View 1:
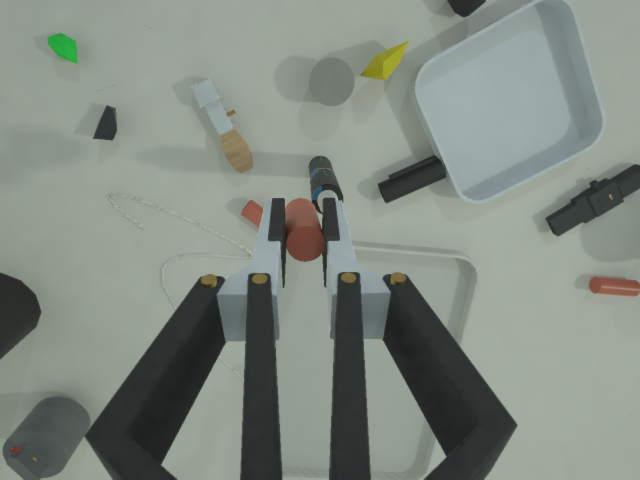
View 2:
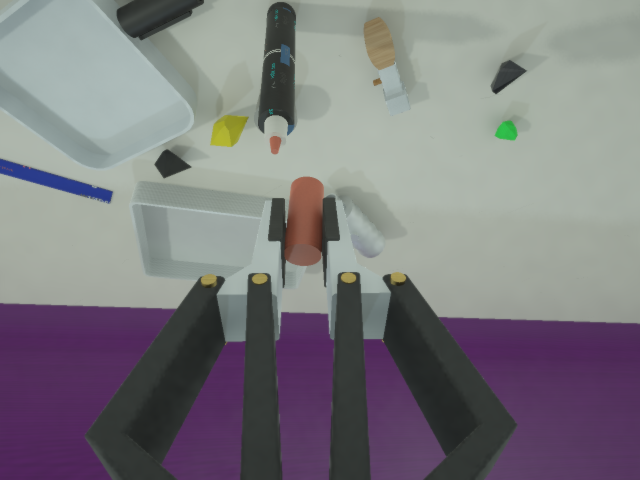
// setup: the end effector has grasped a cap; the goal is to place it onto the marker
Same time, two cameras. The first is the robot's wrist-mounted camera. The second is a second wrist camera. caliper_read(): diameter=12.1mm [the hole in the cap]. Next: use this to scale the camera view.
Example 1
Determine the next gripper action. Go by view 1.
Tilt the cap's rear end 3 deg left and 3 deg towards the camera, pivoting on its leading end. Shift the cap 14.2 mm right and 5.0 mm away from the camera. Then push it straight on.
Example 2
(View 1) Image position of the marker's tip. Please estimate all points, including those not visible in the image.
(329, 209)
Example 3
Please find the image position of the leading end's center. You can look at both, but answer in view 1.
(300, 213)
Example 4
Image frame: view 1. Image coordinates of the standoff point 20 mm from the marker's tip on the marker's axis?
(332, 221)
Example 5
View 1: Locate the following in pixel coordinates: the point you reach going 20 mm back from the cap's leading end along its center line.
(303, 229)
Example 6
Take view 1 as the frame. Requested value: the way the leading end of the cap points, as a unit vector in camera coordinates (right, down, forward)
[-0.10, -0.38, 0.92]
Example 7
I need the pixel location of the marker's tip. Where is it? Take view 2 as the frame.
(274, 151)
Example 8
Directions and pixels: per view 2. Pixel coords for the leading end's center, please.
(307, 188)
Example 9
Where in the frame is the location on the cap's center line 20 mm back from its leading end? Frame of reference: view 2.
(304, 223)
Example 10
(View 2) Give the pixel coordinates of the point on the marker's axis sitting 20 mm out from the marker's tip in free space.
(273, 184)
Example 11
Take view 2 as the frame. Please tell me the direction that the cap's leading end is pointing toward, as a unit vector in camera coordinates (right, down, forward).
[0.03, -0.79, 0.61]
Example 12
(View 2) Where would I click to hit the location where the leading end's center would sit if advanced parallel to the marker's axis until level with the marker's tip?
(307, 157)
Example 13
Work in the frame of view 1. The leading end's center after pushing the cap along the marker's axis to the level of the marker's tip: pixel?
(300, 202)
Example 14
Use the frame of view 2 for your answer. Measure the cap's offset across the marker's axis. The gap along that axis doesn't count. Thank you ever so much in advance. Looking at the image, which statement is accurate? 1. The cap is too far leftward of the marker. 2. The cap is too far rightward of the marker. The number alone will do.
2
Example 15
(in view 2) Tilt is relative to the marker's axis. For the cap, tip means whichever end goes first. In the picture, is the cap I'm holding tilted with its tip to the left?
No
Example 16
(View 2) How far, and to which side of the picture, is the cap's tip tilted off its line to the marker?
4° to the right
